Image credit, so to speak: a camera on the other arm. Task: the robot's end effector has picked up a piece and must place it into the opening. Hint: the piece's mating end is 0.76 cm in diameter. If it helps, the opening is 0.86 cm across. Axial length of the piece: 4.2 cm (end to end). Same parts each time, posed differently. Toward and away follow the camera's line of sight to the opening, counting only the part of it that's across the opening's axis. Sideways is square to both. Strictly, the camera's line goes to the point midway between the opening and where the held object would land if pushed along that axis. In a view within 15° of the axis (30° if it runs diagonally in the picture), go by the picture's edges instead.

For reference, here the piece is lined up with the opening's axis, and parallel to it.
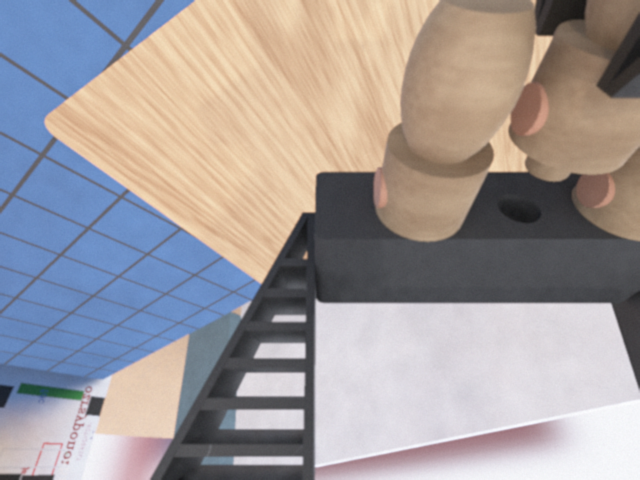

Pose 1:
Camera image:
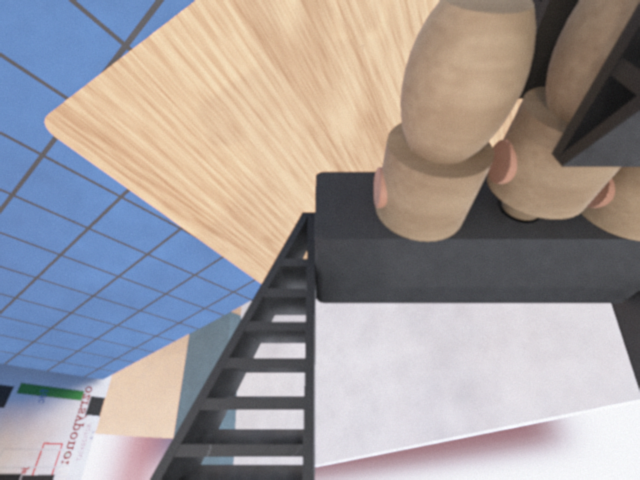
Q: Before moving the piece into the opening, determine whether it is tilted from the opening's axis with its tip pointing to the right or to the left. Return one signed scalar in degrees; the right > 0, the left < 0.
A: 0.3
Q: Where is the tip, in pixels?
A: [520, 207]
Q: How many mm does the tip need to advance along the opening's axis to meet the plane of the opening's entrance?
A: 0.2 mm

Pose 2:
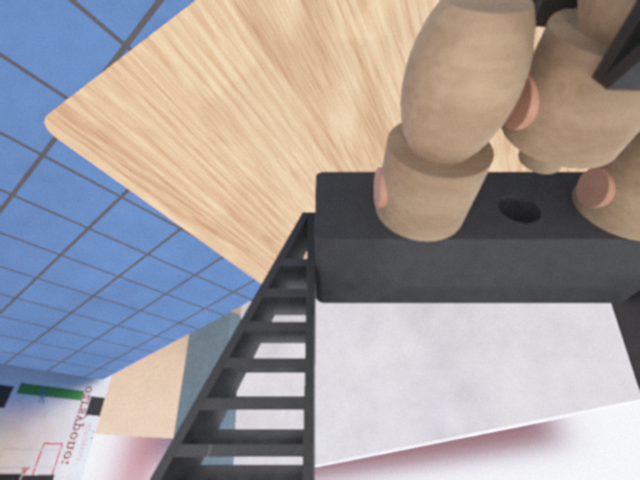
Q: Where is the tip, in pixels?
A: [539, 160]
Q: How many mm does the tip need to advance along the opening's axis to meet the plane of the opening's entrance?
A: 11.6 mm

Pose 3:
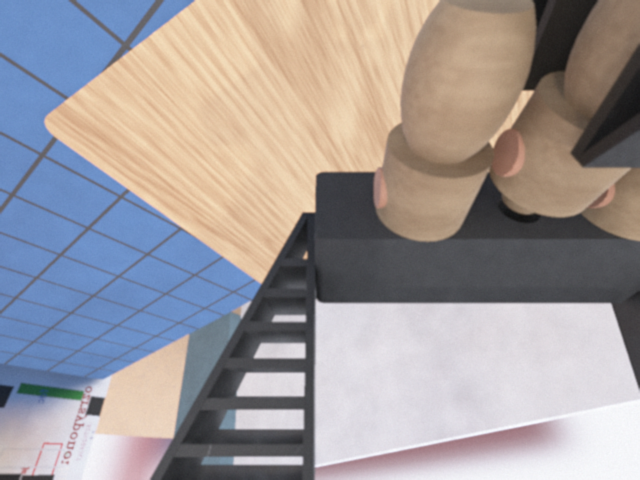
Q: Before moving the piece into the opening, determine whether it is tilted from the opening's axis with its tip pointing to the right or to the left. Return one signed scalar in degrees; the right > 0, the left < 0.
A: -5.8
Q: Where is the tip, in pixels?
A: [520, 200]
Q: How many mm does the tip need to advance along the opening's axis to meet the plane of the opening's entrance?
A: 3.1 mm

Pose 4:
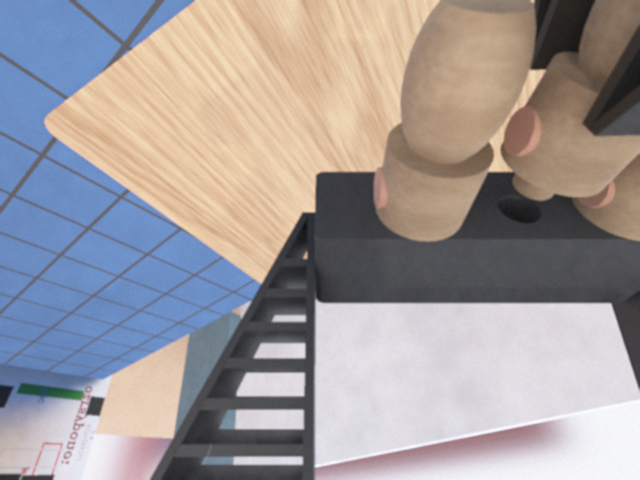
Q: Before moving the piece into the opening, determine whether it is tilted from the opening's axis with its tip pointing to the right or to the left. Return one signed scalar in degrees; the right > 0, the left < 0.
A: -3.8
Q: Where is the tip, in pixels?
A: [531, 187]
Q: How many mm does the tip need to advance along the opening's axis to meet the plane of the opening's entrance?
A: 5.7 mm

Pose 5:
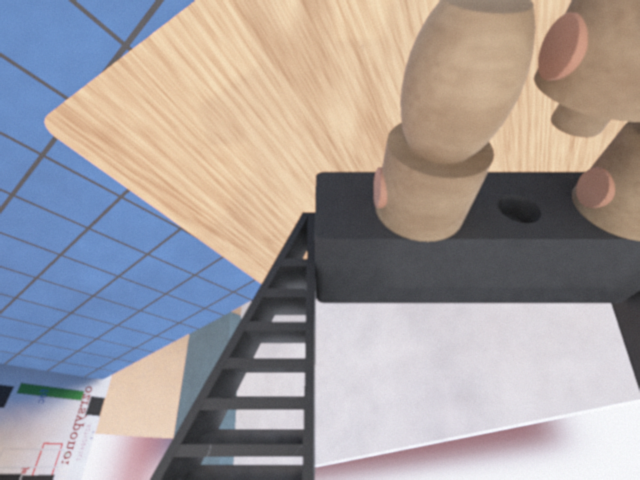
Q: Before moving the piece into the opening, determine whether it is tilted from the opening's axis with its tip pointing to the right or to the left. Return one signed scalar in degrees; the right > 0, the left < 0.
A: -0.1
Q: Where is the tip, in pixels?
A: [574, 125]
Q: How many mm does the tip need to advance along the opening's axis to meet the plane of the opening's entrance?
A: 19.4 mm

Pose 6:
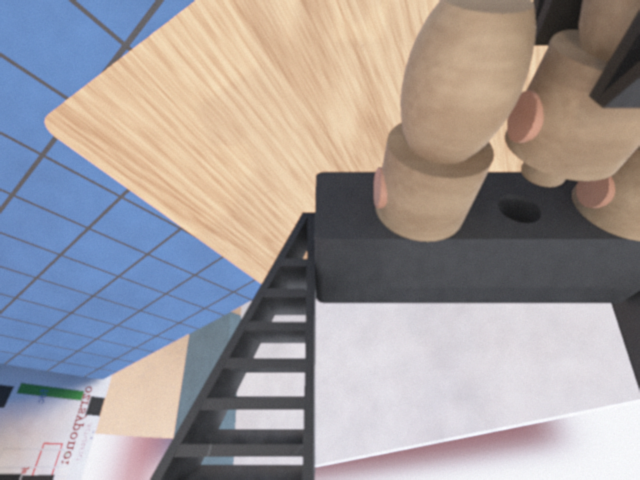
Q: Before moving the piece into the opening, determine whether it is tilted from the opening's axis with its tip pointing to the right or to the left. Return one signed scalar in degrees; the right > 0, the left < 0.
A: 0.0
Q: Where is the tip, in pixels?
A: [541, 174]
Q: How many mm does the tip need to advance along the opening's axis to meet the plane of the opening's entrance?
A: 9.0 mm

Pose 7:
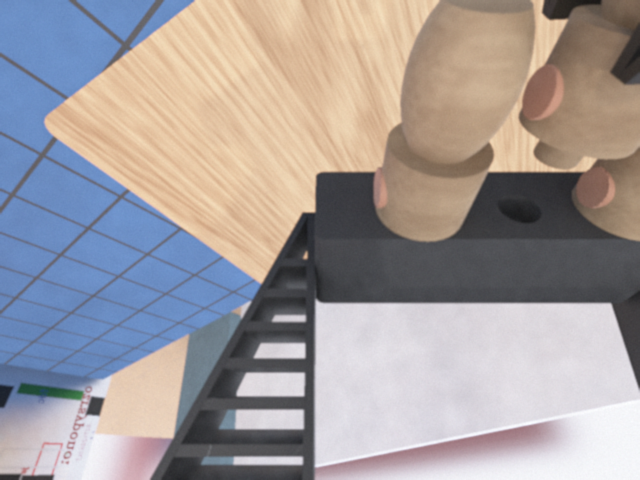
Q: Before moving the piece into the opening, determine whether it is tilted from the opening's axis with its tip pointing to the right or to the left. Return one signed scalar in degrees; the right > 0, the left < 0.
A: -0.4
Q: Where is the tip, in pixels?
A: [554, 158]
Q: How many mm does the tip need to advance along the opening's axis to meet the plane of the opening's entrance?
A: 11.9 mm
